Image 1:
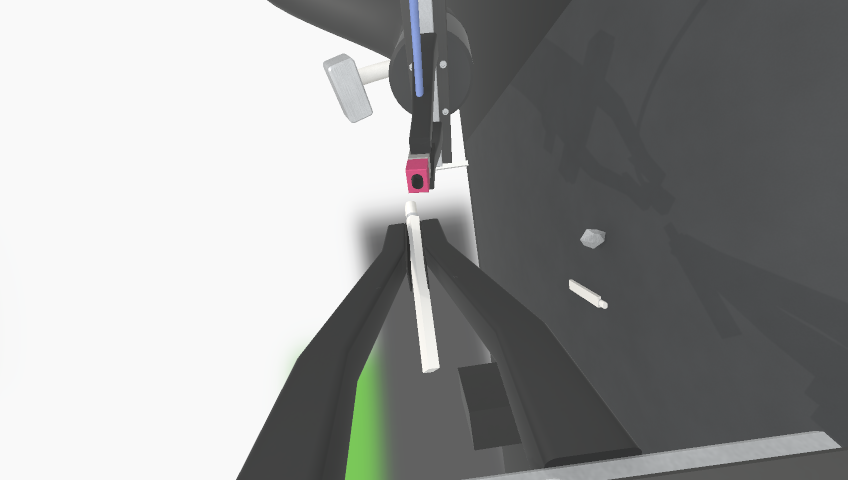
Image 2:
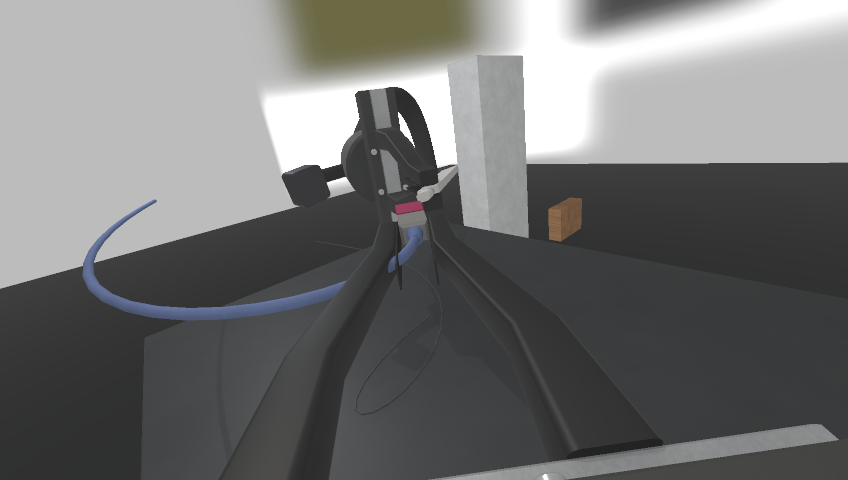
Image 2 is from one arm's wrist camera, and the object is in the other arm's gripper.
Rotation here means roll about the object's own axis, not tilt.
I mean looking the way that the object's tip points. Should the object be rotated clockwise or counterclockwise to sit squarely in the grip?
counterclockwise
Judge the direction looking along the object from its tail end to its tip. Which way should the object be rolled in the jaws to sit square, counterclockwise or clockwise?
counterclockwise
